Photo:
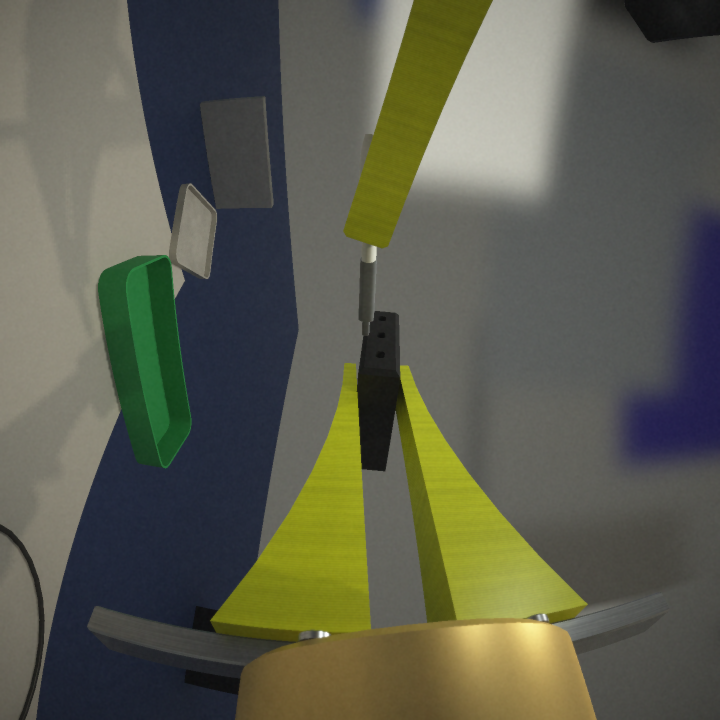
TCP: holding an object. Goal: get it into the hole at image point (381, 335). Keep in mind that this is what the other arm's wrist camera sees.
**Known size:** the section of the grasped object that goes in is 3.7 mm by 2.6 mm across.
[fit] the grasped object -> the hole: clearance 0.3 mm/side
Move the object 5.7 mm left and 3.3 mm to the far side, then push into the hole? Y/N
No. That move goes the wrong way. Shift the object 5.7 mm right and 3.3 mm to the far side. Then slide it straight in.
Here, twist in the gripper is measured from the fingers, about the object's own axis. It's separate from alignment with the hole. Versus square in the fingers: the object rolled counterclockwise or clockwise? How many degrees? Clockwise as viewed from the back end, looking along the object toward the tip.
Hard to tell from this view: somewhere between 6° clockwise and 39° counterclockwise. I'd look again from closer, or from another side.
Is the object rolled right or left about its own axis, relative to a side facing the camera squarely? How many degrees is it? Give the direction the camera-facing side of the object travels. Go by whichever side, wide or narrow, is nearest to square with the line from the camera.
Can't tell exactly from this view: somewhere between 20° left and 24° right. A closer look or another angle would help.
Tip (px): (365, 333)
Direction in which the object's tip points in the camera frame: [-0.02, 0.85, 0.53]
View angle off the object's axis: 61°
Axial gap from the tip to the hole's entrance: 1.9 mm
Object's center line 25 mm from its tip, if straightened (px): (370, 267)
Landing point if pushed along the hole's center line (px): (365, 338)
